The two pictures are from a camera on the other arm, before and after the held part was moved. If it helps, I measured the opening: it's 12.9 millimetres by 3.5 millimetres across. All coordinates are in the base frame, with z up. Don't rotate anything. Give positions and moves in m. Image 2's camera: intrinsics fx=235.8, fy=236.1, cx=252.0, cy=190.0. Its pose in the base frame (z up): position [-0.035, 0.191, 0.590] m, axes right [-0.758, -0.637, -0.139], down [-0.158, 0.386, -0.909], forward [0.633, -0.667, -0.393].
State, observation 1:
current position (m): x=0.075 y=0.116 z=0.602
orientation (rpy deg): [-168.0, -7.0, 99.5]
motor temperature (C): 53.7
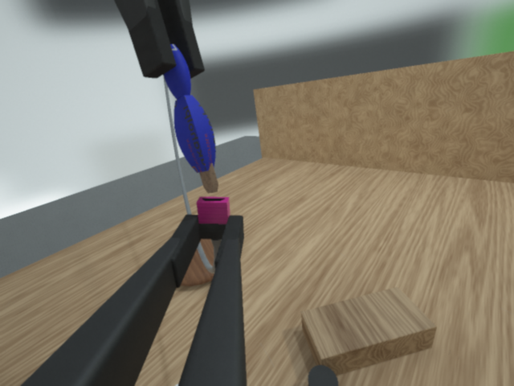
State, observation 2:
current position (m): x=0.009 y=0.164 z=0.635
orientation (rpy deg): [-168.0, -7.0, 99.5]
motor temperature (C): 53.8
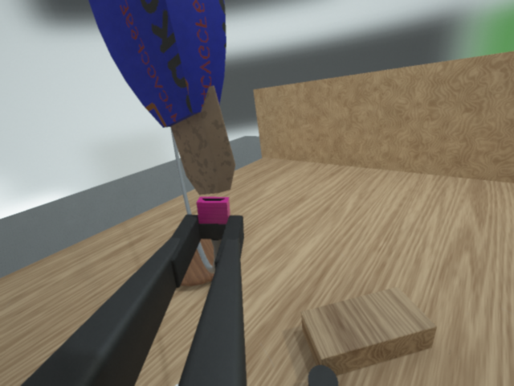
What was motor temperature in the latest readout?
53.8 C
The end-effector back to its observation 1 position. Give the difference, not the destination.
x=0.066 y=-0.048 z=-0.033
